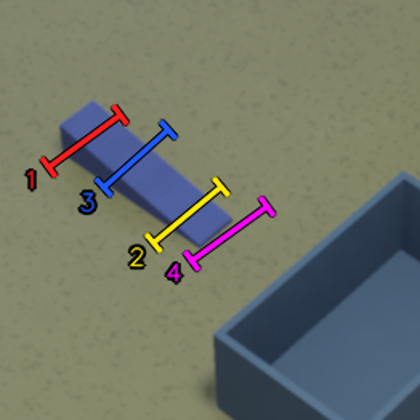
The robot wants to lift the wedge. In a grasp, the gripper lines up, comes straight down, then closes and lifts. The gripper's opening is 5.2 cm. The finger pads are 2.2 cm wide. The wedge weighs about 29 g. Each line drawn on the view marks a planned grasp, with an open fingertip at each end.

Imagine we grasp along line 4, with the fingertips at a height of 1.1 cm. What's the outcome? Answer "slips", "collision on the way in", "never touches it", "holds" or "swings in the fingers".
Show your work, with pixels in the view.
Open fingertips: [191, 260] and [267, 206]
Way in: clear.
Between the pads: nothing. They close 0.8 cm short of it.
Answer: never touches it
